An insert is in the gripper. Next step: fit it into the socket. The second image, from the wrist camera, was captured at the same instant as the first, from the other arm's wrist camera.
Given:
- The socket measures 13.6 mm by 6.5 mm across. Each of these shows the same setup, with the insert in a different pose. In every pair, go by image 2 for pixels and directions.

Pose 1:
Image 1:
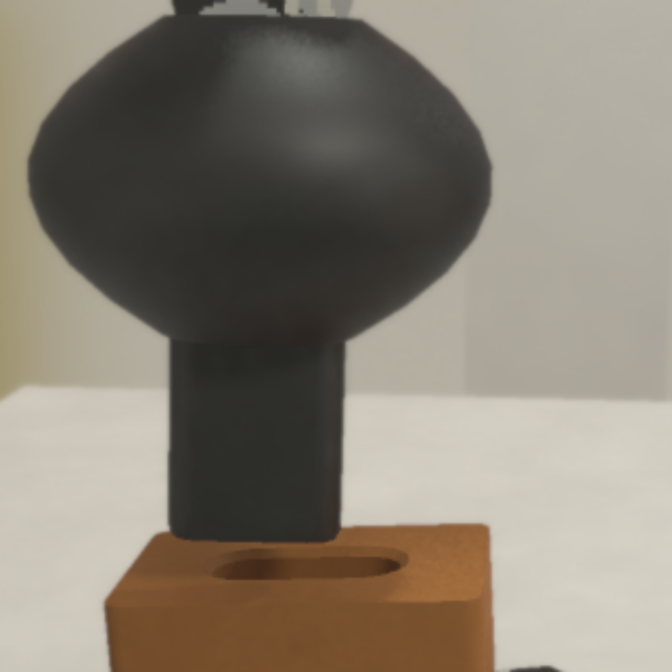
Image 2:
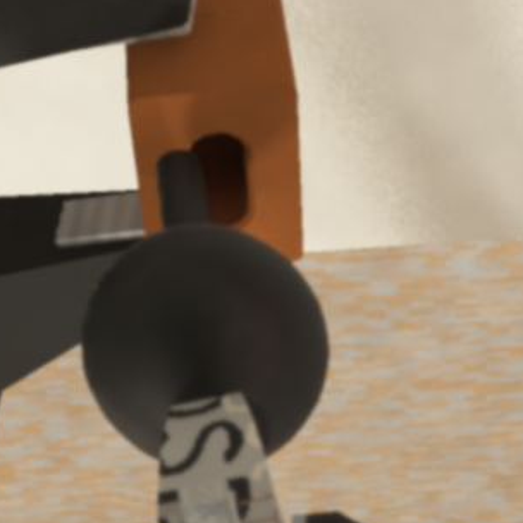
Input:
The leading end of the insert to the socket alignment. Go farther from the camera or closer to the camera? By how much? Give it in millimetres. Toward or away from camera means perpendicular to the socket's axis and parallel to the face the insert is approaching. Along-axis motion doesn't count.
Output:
2.8 mm farther
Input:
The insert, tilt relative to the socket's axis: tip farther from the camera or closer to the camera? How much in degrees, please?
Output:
5° closer
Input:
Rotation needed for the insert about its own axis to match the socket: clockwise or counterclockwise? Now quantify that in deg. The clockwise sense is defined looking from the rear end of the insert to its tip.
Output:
7° clockwise
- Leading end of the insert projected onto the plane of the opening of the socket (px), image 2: [182, 168]

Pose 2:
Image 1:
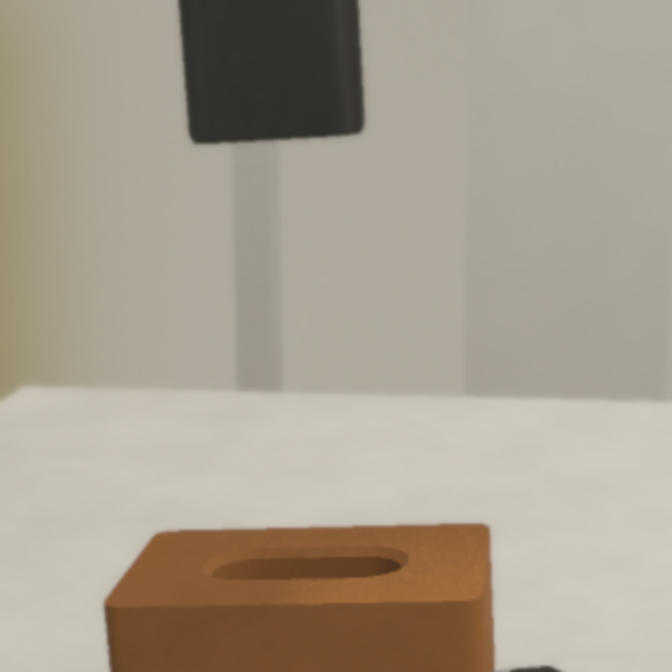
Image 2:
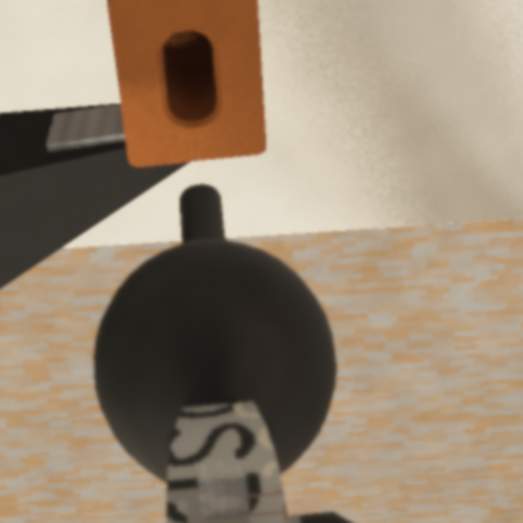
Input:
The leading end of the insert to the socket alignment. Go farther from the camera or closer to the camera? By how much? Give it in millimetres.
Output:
0.0 mm
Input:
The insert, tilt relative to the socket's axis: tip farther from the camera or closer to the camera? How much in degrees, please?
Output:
0°
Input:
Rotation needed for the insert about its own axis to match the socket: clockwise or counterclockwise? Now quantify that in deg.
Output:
0°
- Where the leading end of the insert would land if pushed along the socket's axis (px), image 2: [190, 79]

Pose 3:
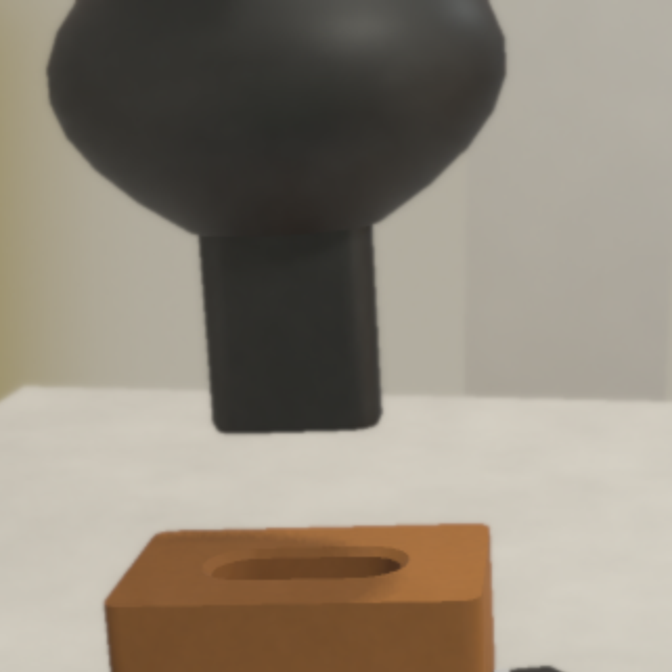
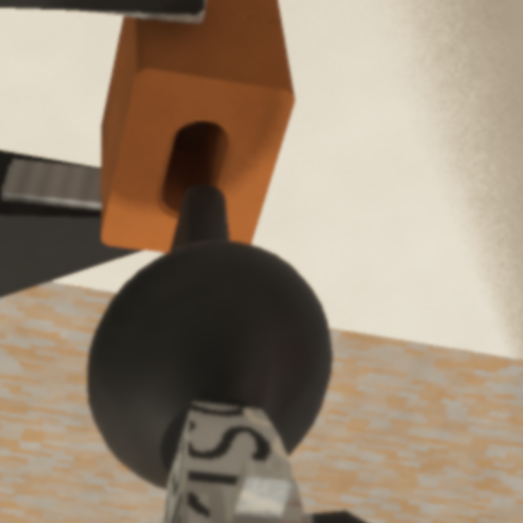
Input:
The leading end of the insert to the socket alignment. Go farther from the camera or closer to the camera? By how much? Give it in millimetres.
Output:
0.1 mm closer
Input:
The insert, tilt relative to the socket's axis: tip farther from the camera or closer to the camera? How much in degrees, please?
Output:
0°
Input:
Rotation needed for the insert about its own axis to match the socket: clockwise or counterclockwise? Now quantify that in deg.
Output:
0°
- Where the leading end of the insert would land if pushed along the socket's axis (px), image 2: [192, 171]
